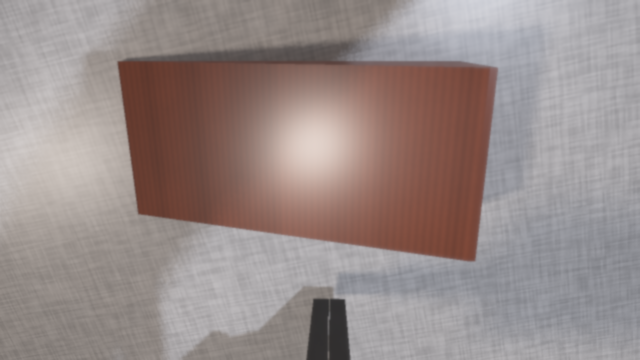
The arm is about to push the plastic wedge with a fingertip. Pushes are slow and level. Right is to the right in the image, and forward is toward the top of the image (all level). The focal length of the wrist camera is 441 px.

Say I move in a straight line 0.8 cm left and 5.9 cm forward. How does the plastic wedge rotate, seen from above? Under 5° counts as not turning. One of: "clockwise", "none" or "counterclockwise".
clockwise
